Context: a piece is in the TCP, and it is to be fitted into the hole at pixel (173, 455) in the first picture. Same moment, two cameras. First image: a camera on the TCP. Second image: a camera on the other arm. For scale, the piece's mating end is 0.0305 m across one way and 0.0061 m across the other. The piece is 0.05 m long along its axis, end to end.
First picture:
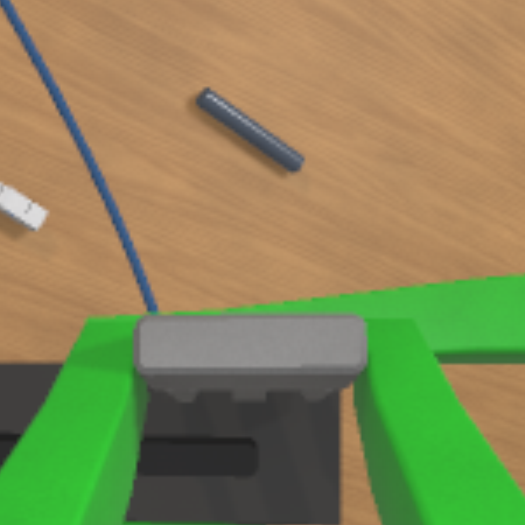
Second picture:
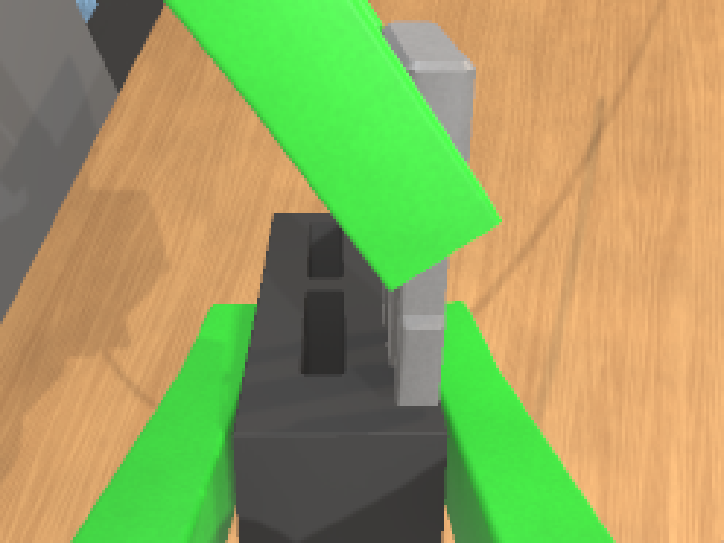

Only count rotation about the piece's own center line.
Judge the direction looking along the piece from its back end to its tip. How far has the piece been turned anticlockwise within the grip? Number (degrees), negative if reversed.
0
